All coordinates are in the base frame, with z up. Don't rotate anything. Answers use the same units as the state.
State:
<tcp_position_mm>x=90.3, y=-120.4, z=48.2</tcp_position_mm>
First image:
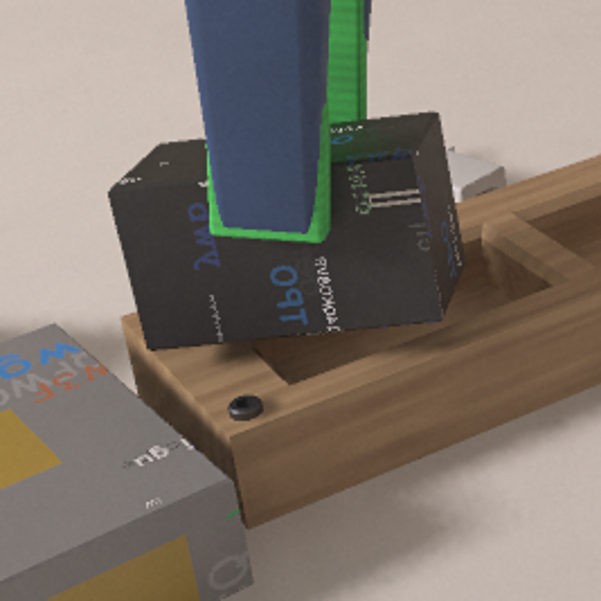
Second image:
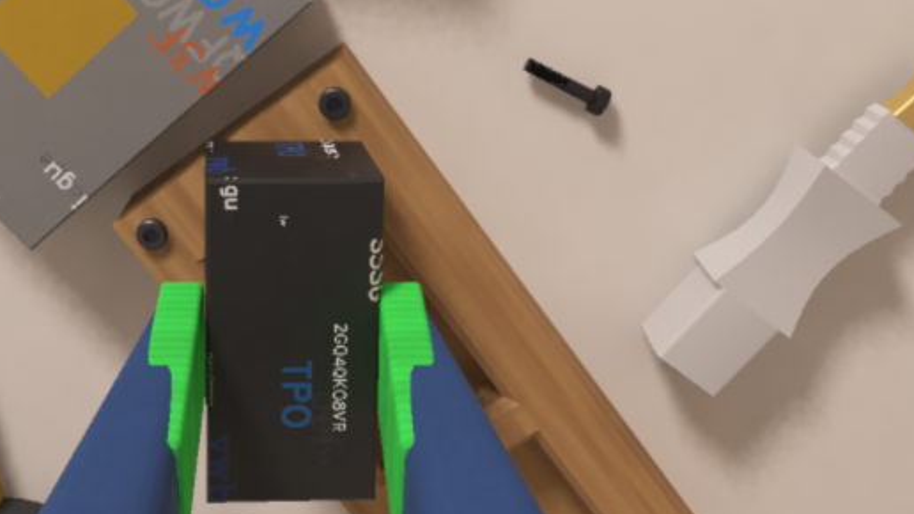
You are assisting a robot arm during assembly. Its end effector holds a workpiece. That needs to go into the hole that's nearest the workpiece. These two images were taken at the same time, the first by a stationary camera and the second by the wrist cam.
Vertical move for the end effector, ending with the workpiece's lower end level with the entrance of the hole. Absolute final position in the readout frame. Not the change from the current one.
x=90.3, y=-120.4, z=42.0

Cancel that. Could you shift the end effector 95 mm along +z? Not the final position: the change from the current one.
x=0.0, y=0.0, z=95.0
